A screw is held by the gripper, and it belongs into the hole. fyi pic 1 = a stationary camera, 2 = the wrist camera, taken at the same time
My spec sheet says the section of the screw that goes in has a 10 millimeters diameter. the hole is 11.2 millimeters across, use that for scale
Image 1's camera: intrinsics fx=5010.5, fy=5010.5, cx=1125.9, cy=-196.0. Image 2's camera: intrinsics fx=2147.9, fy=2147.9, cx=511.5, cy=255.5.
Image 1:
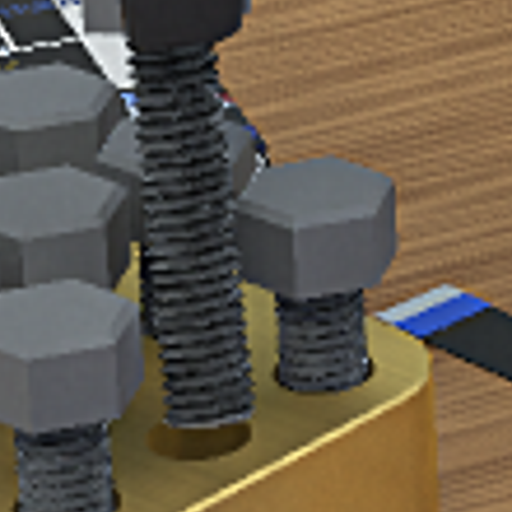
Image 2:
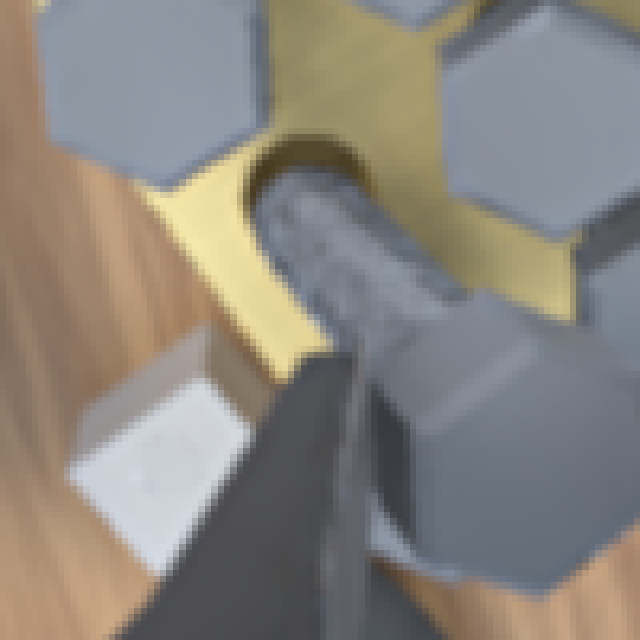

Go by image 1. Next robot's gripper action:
Tilt the screw's back end 2 degrees to the right and 16 degrees toward the viewer, pivoting on its leading end. Move the screw 0.15 cm to the left. Then guide it straight in.
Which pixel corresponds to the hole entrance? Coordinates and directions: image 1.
(198, 436)
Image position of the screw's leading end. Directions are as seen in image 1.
(211, 418)
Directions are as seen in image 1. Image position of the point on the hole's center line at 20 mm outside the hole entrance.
(187, 267)
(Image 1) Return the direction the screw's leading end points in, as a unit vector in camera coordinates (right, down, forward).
[0.09, 0.99, 0.10]
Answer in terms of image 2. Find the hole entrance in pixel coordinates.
(309, 198)
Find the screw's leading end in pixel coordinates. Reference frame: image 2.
(309, 222)
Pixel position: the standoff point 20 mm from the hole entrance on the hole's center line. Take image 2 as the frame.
(307, 278)
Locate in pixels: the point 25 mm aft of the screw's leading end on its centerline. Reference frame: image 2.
(402, 324)
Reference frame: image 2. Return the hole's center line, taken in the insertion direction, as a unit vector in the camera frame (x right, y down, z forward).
[-0.08, -0.32, 0.94]
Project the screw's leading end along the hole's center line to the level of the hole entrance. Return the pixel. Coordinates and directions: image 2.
(309, 215)
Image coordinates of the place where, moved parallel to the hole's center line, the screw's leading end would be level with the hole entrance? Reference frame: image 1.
(212, 433)
